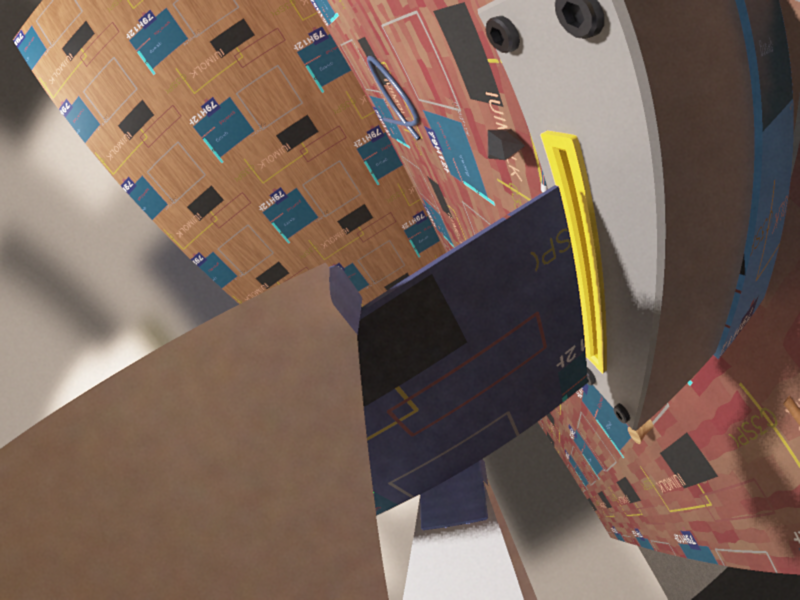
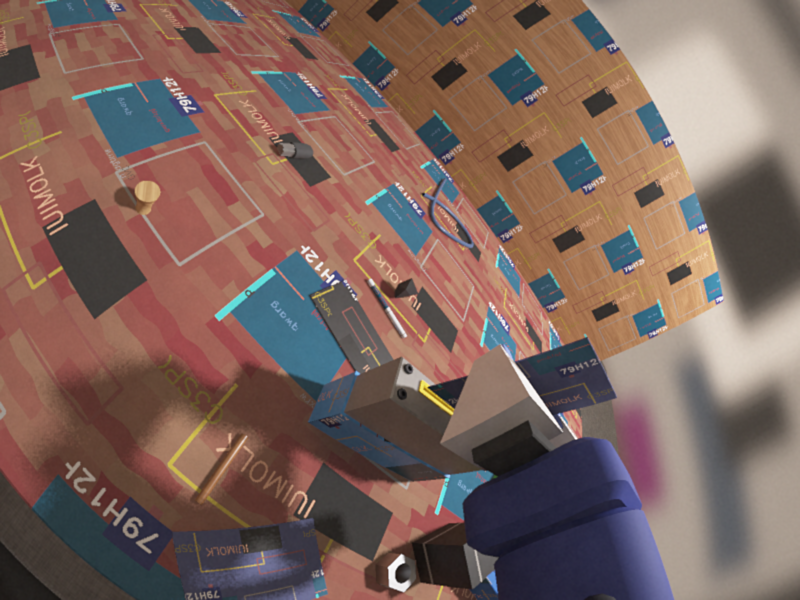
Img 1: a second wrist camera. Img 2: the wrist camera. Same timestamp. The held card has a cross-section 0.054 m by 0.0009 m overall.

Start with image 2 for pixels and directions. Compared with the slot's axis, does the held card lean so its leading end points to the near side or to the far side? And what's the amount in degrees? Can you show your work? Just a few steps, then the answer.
Leading end at (456, 410)
50 mm back along its center line: (536, 391)
If it were straight, that would be at (535, 385)
The difference has a component of 0.7 px to the near side
At about 0.66 px/mm, that's 0.7 / 0.66 = 1.1 mm
Its rear end leans asin(1.1 / 50) = 1° that way, so its leading end points to the far side
=> 1° to the far side

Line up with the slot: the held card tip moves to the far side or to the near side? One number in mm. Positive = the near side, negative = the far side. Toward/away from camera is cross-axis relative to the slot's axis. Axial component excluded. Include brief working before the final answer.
Image 2: leading end at (456, 410), slot at (454, 411)
Image 1: leading end at (581, 309), slot at (587, 281)
Let g be the gap along the axis, d the offset away from image 2's camera, and s the offset downward in image 2
s ≈ -0.1 mm
In image 2 it looks 1.2 mm out along the axis: 0.83 g + 0.56 d = 1.2
In image 1 it looks 3.8 mm across the axis (down is positive): -0.98 d + 0.21 s = 3.8
Solving: g = 4.1 mm, d = -3.9 mm
=> -3.9

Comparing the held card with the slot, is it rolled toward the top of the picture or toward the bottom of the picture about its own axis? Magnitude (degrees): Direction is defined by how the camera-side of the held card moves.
1° down

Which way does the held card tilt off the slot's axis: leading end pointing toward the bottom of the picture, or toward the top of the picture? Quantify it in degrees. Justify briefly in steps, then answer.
Leading end at (456, 410)
50 mm back along its center line: (536, 391)
If it were straight, that would be at (535, 385)
The difference has a component of 6.2 px toward the bottom of the picture
At about 1.97 px/mm, that's 6.2 / 1.97 = 3.1 mm
Its rear end leans asin(3.1 / 50) = 4° that way, so its leading end points toward the top of the picture
=> 4° up
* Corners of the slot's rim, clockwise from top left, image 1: (556, 152), (564, 154), (596, 361), (591, 356)
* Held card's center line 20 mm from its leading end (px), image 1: (502, 368)
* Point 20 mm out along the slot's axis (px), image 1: (507, 336)
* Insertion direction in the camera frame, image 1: [0.85, -0.53, -0.06]
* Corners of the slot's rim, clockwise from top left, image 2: (424, 386), (478, 428), (478, 431), (424, 389)
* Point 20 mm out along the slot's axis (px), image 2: (482, 402)
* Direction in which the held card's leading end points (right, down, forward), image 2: [-0.70, 0.36, 0.61]
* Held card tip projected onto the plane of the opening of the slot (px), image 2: (450, 411)
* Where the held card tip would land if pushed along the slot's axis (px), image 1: (595, 298)

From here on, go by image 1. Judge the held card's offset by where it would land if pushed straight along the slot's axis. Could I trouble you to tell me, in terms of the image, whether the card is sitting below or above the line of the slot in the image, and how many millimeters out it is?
Below, 3.8 mm

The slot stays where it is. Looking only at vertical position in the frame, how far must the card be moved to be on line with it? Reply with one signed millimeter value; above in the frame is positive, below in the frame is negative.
+3.8 mm
